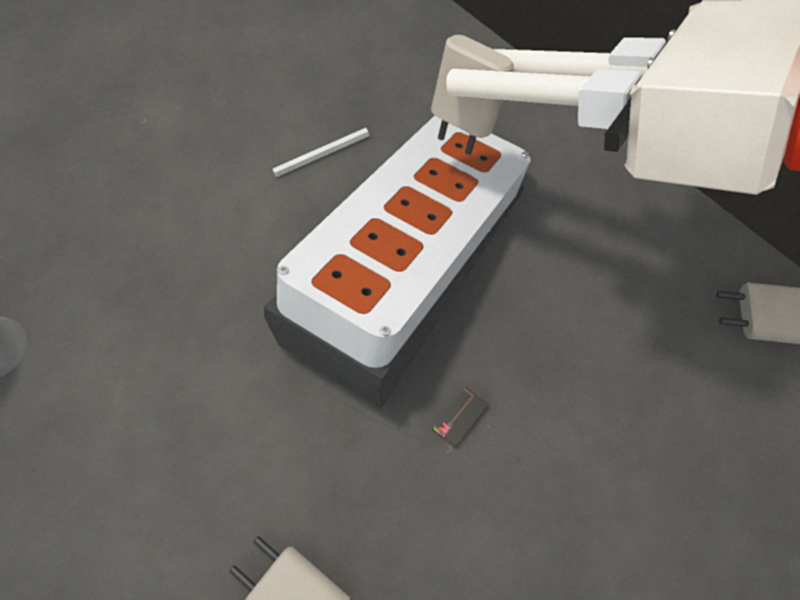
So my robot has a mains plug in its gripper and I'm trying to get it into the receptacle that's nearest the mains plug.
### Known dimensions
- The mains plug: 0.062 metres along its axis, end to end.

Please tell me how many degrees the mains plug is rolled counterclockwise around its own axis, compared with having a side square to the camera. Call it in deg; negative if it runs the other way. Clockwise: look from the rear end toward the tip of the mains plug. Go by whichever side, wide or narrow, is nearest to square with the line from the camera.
-19.4

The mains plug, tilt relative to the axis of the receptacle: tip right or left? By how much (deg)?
0.4° right

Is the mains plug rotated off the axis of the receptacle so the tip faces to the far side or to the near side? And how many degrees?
1.1° to the far side

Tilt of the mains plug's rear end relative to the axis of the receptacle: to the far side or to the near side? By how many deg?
1.1° to the near side

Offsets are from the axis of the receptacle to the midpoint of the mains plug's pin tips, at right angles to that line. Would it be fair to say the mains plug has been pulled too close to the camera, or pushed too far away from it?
pulled

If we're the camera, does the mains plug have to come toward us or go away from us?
away from us

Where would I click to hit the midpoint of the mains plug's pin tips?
(454, 145)

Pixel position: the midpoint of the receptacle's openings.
(446, 179)

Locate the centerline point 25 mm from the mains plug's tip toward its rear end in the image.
(463, 110)

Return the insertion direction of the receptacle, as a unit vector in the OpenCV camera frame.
[-0.16, 0.61, 0.78]

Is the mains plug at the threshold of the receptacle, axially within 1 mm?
no

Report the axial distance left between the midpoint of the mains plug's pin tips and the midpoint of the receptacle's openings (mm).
28.8

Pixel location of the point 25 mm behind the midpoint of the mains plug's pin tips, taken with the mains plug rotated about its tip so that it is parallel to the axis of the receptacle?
(464, 110)

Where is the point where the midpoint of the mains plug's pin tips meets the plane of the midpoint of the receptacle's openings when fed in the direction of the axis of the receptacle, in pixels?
(443, 182)
